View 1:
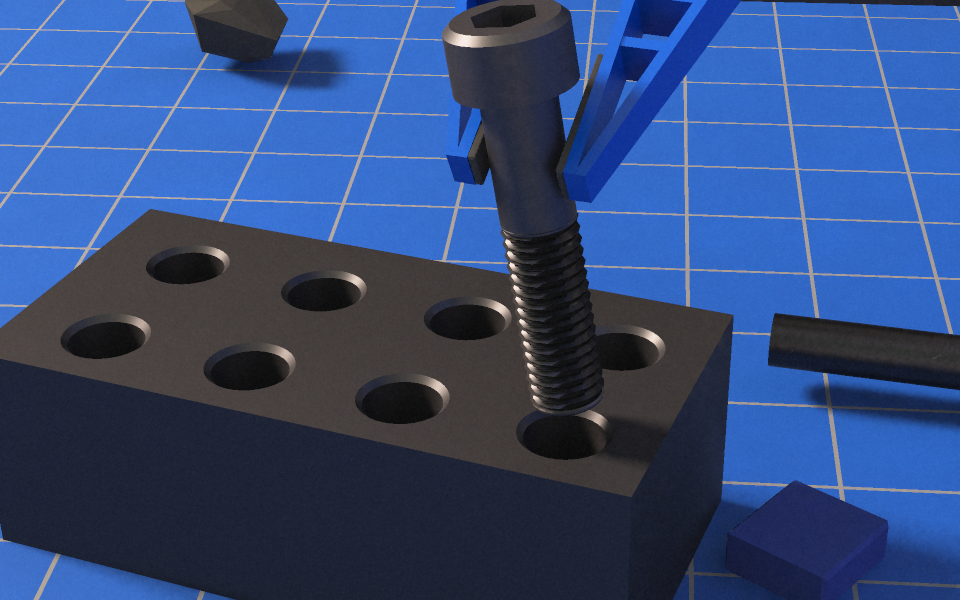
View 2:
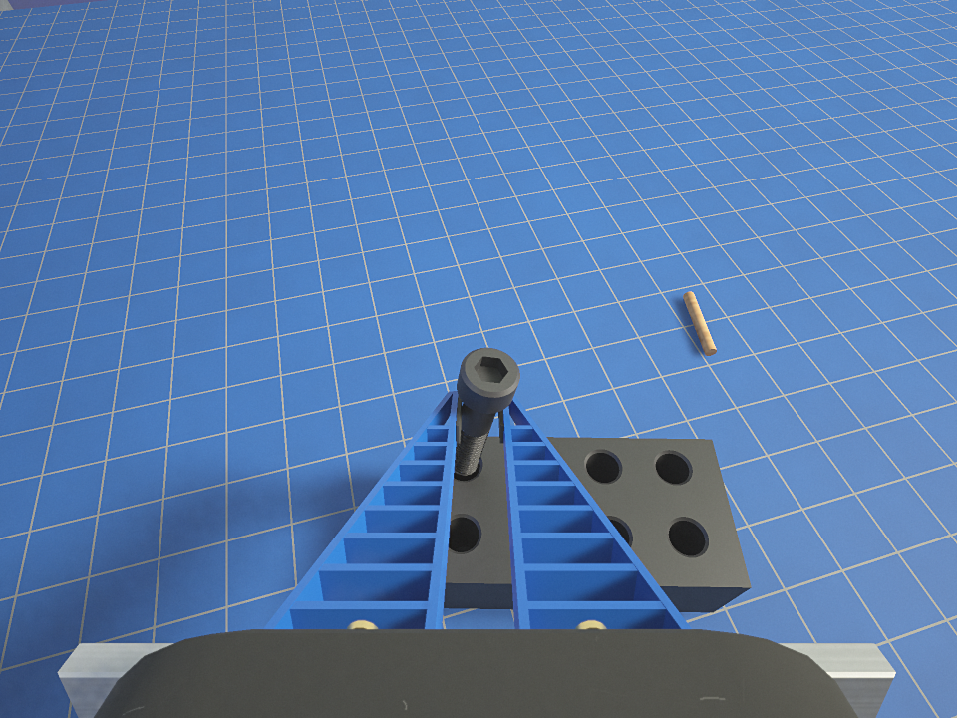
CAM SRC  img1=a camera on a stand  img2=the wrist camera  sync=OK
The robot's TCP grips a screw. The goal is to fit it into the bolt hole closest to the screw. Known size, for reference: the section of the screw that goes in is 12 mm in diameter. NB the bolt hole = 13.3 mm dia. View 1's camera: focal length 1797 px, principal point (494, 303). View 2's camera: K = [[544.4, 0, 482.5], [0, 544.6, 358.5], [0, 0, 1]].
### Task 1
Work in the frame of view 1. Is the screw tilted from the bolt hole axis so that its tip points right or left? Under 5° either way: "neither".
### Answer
Right

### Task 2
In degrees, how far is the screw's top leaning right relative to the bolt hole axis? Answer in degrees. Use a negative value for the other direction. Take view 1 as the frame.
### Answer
-9.0

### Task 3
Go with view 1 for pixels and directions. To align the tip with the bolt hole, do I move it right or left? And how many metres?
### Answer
0.0005 m left

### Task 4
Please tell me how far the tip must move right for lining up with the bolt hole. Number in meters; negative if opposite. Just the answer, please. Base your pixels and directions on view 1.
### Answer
-0.0005

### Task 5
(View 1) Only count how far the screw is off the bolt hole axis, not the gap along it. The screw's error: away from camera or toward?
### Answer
Away from the camera.

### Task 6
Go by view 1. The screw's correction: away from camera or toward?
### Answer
Toward the camera.

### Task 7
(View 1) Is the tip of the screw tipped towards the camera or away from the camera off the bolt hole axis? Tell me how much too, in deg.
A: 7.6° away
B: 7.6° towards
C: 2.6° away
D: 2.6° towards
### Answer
D
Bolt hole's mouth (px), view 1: (564, 432)
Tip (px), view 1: (568, 398)
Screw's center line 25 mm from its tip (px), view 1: (544, 255)
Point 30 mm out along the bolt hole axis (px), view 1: (567, 264)
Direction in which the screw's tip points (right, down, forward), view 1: [0.16, 0.88, 0.44]
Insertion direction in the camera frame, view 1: [0.01, 0.87, 0.49]
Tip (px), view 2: (463, 461)
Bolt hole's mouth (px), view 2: (463, 464)
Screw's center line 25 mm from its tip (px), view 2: (472, 430)
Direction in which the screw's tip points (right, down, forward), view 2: [-0.16, 0.59, 0.79]
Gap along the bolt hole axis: 0.0054 m
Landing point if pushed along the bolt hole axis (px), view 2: (463, 467)
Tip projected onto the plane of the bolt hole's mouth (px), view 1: (568, 427)

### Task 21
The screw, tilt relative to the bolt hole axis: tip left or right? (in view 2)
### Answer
Left

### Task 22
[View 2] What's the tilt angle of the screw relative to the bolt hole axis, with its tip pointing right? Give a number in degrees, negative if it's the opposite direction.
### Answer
-9.4
